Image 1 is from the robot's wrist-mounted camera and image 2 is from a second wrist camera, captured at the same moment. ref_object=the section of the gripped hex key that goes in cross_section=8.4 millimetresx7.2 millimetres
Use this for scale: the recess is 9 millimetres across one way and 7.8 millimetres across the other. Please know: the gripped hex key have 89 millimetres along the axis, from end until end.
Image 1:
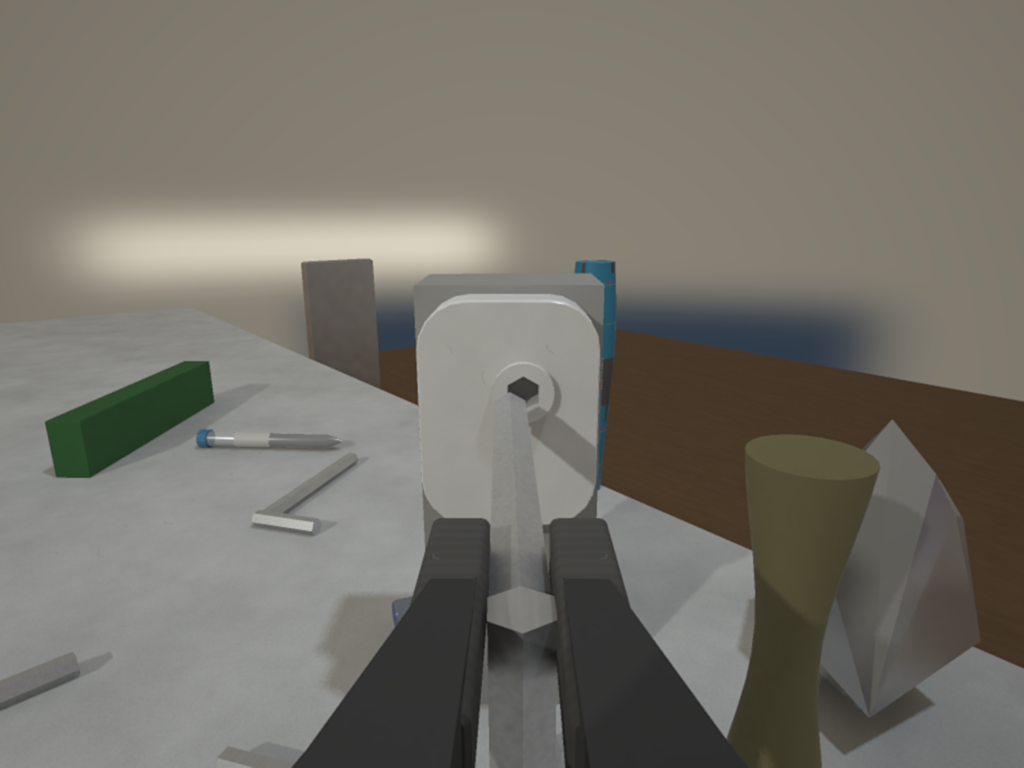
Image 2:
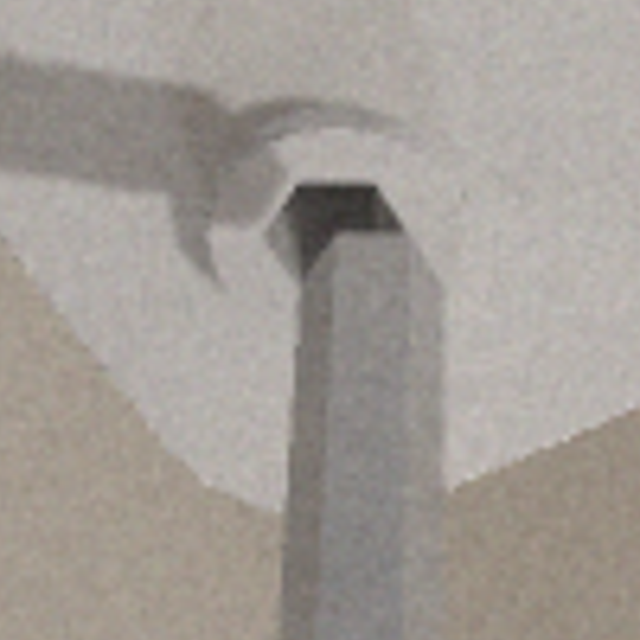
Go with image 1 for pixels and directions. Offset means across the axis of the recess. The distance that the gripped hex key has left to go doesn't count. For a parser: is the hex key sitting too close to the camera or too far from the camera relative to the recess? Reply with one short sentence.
It is too far from the camera.
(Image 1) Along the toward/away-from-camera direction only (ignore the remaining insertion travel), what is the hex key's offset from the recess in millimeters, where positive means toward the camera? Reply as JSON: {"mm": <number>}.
{"mm": -1}
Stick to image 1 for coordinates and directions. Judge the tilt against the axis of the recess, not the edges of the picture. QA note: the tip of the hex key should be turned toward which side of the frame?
Right
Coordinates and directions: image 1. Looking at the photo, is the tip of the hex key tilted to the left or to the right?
To the left.
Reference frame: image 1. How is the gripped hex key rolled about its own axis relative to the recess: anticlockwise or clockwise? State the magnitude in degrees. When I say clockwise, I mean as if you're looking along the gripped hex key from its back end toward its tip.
0 degrees
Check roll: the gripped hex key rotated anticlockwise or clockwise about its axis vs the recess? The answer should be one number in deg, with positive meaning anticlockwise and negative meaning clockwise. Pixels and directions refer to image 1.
0
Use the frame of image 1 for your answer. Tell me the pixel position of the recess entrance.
[523, 394]
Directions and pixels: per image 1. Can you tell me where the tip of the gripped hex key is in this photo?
[509, 408]
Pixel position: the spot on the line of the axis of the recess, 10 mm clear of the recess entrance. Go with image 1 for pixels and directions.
[523, 405]
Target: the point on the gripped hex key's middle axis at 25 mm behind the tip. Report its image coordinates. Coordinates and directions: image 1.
[511, 446]
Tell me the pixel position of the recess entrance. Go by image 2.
[336, 237]
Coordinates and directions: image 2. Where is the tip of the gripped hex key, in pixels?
[373, 280]
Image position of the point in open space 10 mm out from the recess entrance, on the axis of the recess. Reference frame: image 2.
[335, 338]
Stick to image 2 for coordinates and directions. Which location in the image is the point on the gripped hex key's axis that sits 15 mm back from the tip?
[367, 448]
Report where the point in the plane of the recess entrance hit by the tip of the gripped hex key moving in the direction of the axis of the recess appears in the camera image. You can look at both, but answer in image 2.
[372, 199]
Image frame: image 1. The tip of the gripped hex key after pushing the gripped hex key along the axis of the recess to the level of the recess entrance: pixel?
[510, 399]
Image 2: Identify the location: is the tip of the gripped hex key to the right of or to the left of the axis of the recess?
right
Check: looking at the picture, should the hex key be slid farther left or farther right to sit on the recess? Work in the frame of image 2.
Farther left
